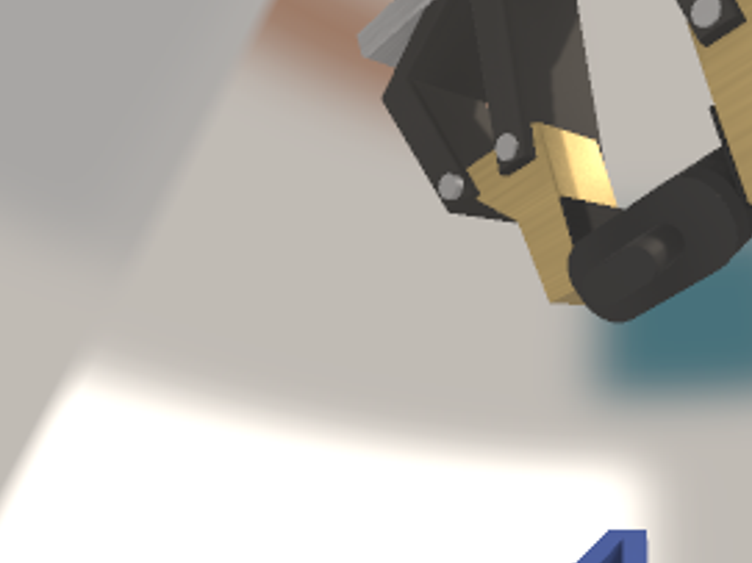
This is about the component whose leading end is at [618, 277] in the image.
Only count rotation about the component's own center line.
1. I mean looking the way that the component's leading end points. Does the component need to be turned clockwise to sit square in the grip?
No
